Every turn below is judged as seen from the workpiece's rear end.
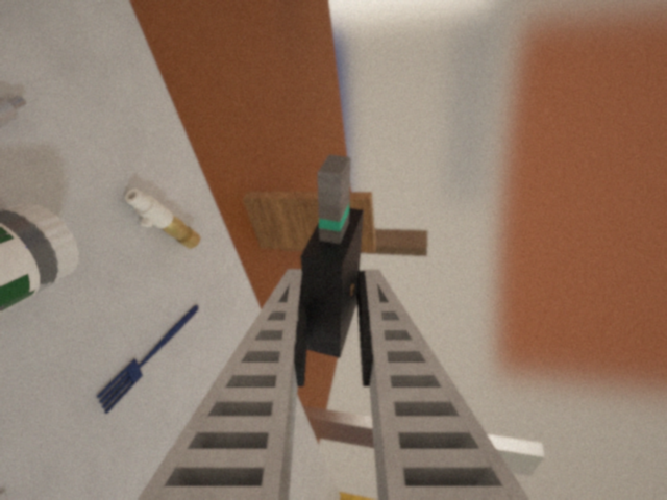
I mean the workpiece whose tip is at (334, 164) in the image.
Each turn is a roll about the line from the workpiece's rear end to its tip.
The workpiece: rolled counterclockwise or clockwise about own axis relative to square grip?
counterclockwise
